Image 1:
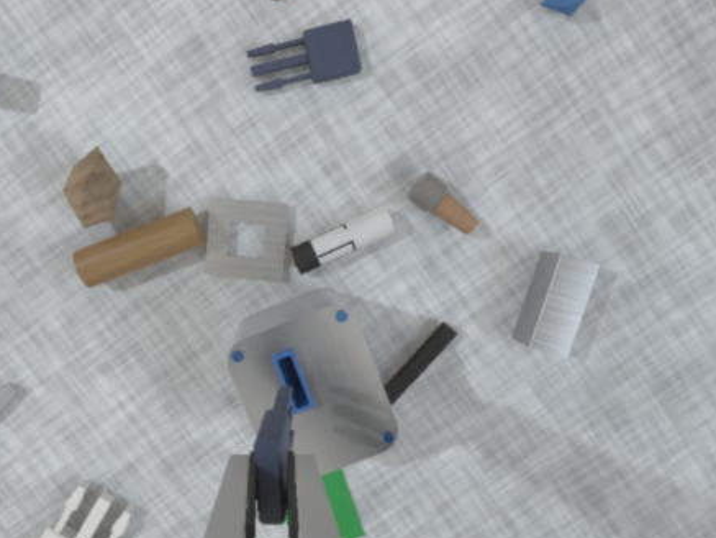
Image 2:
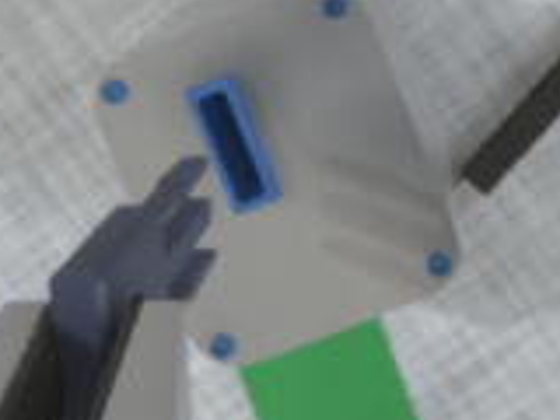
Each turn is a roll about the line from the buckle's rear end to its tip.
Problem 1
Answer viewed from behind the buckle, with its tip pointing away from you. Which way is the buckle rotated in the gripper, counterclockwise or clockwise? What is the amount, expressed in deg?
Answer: Counterclockwise, 3 degrees

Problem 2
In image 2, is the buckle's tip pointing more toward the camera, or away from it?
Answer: Away

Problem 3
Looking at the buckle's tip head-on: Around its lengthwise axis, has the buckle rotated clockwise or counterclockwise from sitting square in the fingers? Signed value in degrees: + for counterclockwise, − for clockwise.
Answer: -3

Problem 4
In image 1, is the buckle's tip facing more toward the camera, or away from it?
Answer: Away
